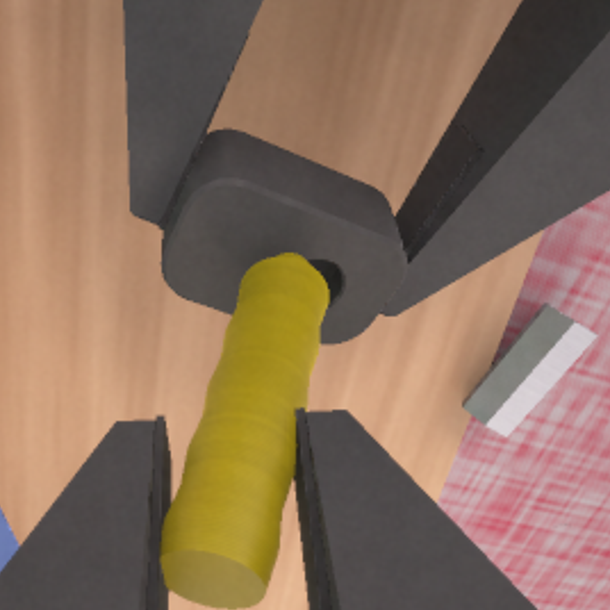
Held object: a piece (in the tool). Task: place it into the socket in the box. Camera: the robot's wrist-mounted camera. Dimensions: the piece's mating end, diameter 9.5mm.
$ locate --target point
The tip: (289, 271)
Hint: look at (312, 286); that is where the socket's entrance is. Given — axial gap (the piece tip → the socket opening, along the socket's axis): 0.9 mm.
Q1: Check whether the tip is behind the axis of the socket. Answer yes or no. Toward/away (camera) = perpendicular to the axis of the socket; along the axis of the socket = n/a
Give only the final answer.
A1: no

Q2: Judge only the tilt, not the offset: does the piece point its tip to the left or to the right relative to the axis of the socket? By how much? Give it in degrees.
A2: 14 deg right

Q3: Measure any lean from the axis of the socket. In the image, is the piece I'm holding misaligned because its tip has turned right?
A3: Yes
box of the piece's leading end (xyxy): [268, 252, 311, 289]
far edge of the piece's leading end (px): (292, 289)
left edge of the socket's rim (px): (283, 293)
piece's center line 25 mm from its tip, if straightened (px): (305, 380)
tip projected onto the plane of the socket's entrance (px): (289, 268)
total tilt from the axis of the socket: 14 deg
